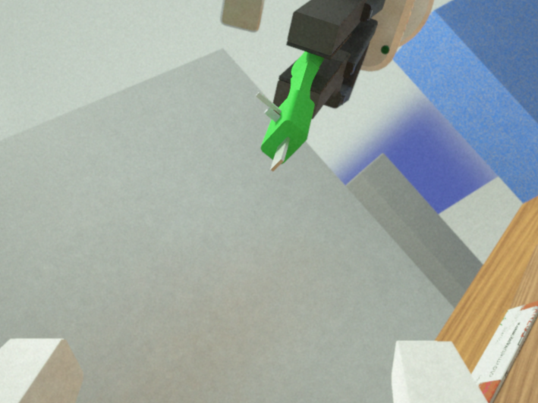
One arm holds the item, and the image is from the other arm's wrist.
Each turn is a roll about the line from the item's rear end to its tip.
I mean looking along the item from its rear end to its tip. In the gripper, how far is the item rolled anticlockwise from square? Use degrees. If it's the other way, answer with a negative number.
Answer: +27
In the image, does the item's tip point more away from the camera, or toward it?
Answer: Toward
